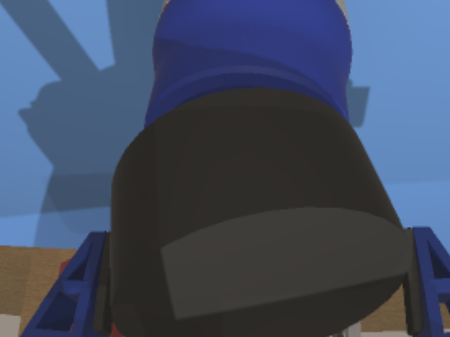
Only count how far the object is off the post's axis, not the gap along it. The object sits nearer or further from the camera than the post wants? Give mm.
Nearer, 4.1 mm.
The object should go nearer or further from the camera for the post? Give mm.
Further, 4.1 mm.
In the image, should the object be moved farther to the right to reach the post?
Yes
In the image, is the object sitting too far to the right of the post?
No
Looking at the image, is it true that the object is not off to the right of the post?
Yes
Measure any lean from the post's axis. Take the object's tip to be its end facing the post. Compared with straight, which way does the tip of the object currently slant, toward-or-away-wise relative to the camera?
Away from the camera
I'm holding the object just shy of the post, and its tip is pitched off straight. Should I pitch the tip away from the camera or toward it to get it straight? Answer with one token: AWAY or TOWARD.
TOWARD
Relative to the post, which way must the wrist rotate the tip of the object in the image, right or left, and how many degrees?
Right, 12 degrees
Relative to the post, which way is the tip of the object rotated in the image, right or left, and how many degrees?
Left, 12 degrees
